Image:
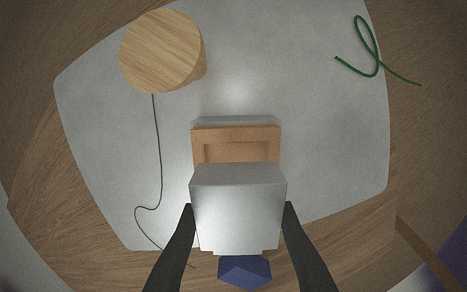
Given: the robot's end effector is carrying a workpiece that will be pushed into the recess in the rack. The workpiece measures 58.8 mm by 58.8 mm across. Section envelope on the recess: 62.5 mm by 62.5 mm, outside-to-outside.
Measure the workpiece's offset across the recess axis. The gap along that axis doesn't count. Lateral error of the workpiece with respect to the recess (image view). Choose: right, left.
Right
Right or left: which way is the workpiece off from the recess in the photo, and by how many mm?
Right, 2 mm
